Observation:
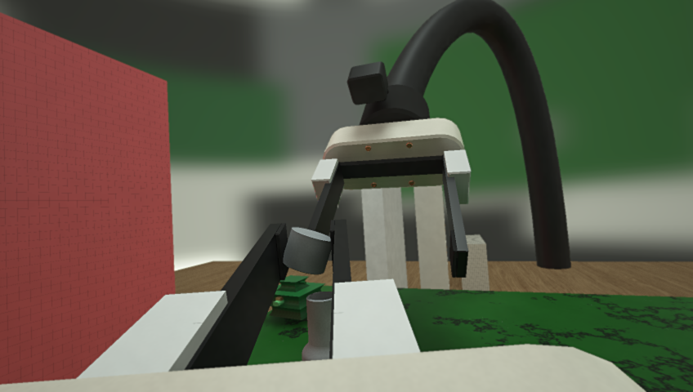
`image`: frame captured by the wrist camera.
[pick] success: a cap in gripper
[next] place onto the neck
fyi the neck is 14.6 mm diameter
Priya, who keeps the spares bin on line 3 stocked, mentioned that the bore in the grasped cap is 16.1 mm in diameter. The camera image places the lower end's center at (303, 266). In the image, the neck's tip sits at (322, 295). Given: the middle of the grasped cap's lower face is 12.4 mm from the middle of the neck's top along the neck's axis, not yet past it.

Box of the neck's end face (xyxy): [306, 291, 338, 301]
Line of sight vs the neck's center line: 74 deg
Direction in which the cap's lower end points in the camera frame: [-0.29, 0.96, -0.01]
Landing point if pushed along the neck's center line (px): (304, 292)
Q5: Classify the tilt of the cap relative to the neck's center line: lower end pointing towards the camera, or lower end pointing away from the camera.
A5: Away
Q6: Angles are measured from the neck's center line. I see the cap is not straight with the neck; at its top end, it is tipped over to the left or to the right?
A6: It is tipped to the right.
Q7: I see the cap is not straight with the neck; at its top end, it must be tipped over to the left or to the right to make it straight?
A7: It must be tipped to the left.
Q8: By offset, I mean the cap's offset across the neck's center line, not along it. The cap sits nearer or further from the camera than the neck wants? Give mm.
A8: Further, 7.9 mm.
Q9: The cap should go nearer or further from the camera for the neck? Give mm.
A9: Nearer, 7.9 mm.
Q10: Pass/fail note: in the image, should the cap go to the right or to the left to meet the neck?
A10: To the right
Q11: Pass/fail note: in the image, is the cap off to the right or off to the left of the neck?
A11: Off to the left
